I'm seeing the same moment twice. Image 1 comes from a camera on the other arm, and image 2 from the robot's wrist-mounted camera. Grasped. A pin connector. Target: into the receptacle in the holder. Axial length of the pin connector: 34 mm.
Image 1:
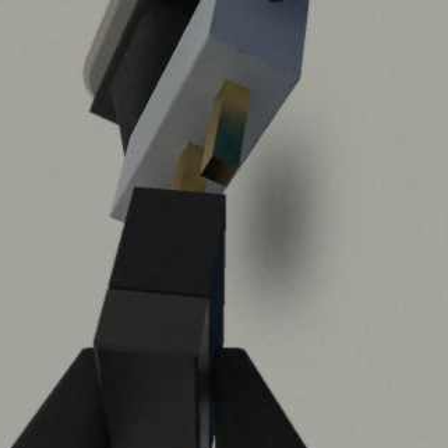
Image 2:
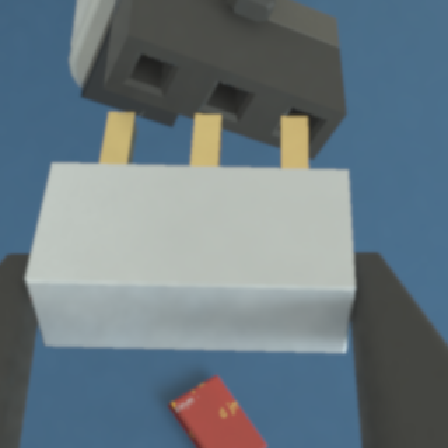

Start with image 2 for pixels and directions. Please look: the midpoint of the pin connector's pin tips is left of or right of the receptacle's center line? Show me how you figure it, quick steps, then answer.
Leading end at [208, 124], receptacle at [227, 101]
Gap along the axis ≈ 7.8 mm
Pushed straight in, it lands at [209, 87]
Its miss has a component of 17.9 px left
Scale that way ≈ 6.82 px/mm
Offset = 17.9 / 6.82 = 2.6 mm
Answer: left
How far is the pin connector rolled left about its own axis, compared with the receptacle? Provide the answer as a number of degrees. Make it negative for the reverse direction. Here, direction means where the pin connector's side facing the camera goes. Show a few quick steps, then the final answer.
Across its leading end, its midline runs from [110, 121] to [306, 126]
Matched to the receptacle, that would run from [115, 89] to [295, 156]
So it's rolled about 25° left
Answer: +25
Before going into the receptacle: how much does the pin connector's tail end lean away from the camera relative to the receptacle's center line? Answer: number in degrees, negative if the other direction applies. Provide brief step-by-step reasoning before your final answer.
If it were straight, the pin connector would be seen about 43° from end-on
It's seen about 42° from end-on
Its tail end leans 43 - 42 = 1° closer to the camera, so its leading end points farther from the camera
Answer: -1
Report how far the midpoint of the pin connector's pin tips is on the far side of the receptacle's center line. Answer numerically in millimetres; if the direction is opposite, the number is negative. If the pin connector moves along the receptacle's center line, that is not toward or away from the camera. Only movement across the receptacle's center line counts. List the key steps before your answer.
Image 2: leading end at [208, 124], receptacle at [227, 101]
Image 1: leading end at [180, 231], receptacle at [183, 293]
Let g be the gap along the axis, d the offset away from image 2's camera, and s the offset to the right in image 2
s ≈ -2.6 mm
In image 2 it looks 3.2 mm out along the axis: 0.66 g + 0.75 d + 0.01 s = 3.2
In image 1 it looks 7.9 mm out along the axis: 0.74 g - 0.17 d - 0.65 s = 7.9
Solving: g = 7.8 mm, d = -2.6 mm
Answer: -2.6
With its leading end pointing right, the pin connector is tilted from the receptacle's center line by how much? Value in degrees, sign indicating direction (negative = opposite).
+2
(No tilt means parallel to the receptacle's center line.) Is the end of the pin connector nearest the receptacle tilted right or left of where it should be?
right
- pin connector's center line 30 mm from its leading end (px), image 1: [209, 86]
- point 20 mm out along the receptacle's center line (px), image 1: [203, 190]
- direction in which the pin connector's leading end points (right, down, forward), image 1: [-0.13, 0.81, -0.57]
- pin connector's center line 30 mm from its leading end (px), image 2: [194, 292]
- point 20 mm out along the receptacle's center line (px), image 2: [226, 201]
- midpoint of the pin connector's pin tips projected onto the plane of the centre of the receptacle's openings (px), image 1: [171, 273]
